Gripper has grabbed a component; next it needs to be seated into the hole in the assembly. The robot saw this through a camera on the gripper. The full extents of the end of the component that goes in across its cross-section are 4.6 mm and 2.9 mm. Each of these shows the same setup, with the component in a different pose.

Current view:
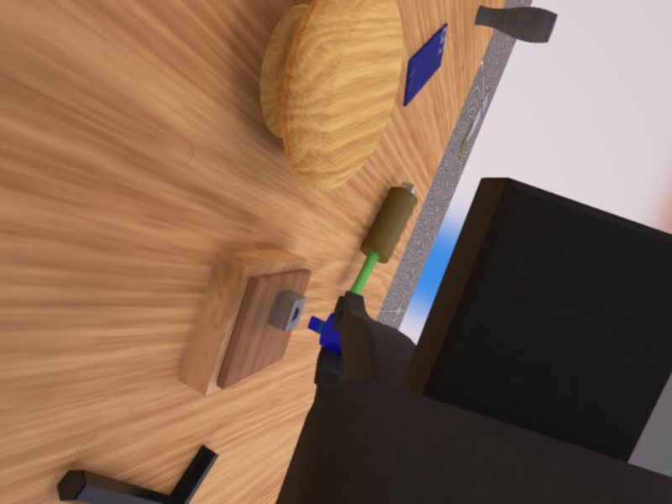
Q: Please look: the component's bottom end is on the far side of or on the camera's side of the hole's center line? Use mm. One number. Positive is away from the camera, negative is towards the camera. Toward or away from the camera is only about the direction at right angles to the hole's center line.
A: 0.0
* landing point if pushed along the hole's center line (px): (296, 314)
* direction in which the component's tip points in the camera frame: [-0.87, -0.36, 0.33]
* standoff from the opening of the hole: 5.9 mm

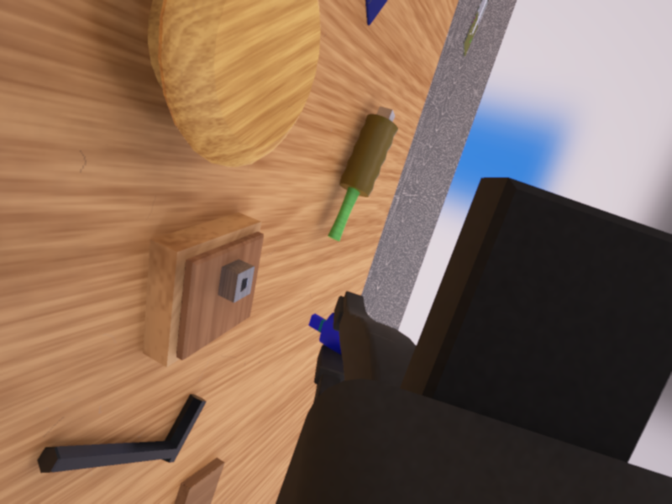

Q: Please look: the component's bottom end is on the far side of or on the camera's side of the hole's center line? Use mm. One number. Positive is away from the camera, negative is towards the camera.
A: 3.0
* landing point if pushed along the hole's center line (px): (247, 288)
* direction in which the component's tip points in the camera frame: [-0.84, -0.43, 0.33]
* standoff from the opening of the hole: 26.7 mm

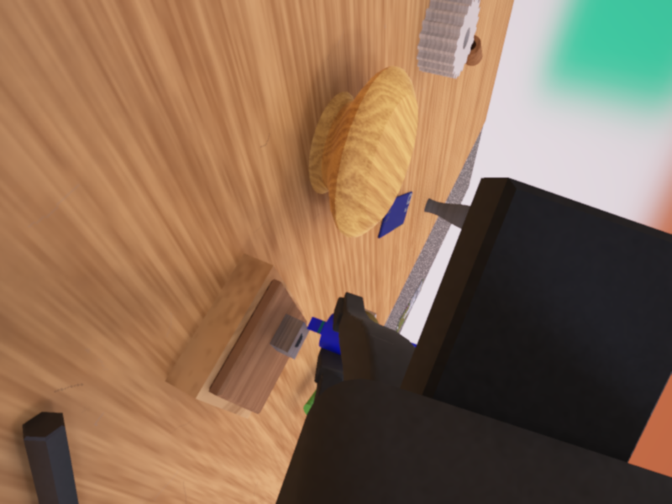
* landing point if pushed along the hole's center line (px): (307, 322)
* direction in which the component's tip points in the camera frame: [-0.91, -0.29, 0.30]
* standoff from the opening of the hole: 1.0 mm

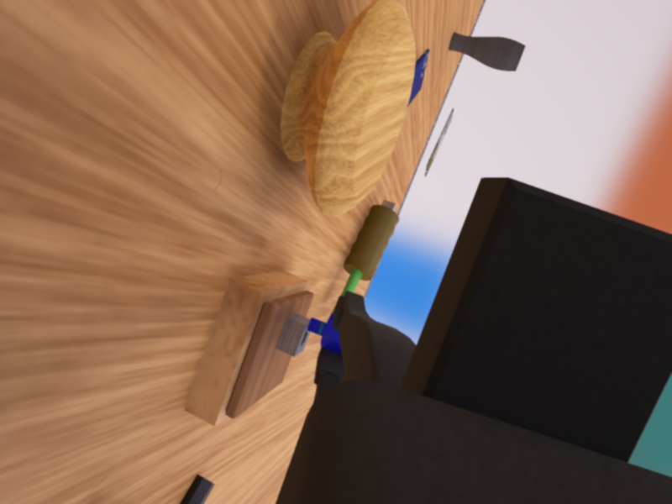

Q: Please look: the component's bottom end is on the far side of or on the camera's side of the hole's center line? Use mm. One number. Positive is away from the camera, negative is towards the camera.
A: -2.3
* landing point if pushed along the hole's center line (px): (309, 322)
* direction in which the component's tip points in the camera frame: [-0.91, -0.32, 0.25]
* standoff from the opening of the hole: 0.2 mm

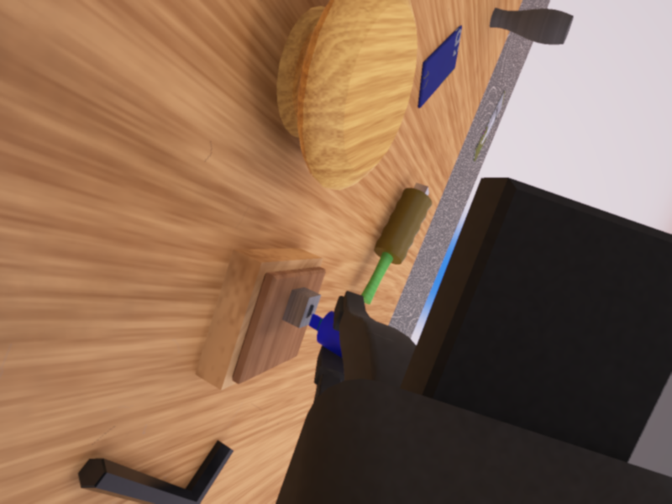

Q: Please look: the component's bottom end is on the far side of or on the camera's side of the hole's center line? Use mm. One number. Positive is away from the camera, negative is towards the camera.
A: -0.1
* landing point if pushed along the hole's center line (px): (307, 316)
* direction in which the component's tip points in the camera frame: [-0.75, -0.35, 0.57]
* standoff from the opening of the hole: 2.2 mm

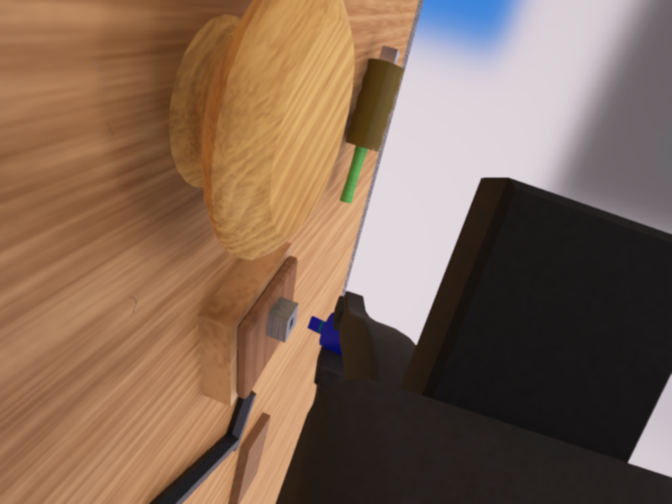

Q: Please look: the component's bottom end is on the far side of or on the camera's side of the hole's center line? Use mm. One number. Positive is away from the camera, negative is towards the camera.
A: -5.1
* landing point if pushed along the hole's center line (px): (292, 314)
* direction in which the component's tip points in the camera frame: [-0.87, -0.36, 0.33]
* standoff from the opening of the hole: 6.9 mm

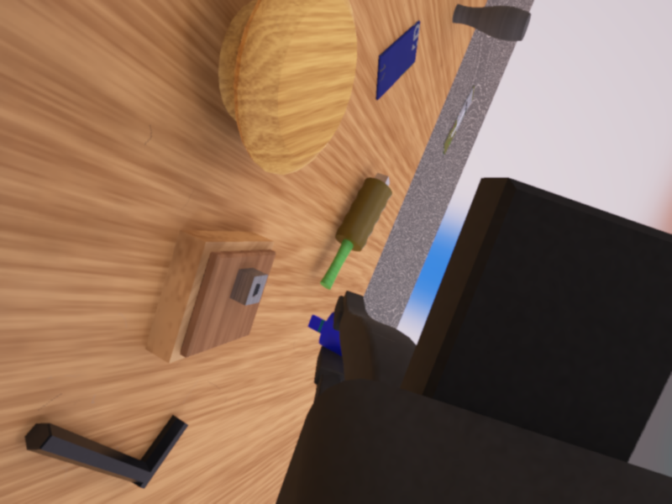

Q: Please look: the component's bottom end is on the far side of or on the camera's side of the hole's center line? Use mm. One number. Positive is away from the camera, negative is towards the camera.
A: -4.3
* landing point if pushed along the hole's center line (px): (250, 290)
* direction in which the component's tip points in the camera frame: [-0.86, -0.39, 0.33]
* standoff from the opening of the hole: 25.2 mm

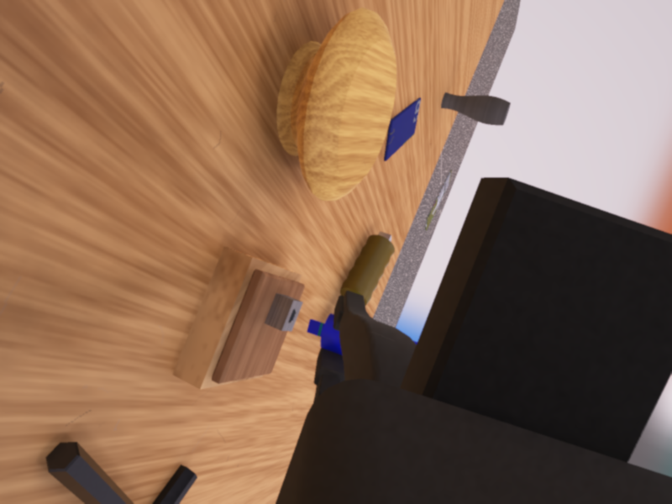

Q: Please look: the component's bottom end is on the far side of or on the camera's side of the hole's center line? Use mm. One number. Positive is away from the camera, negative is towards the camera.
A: -4.9
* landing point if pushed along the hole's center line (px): (287, 315)
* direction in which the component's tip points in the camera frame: [-0.92, -0.26, 0.30]
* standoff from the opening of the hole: 8.7 mm
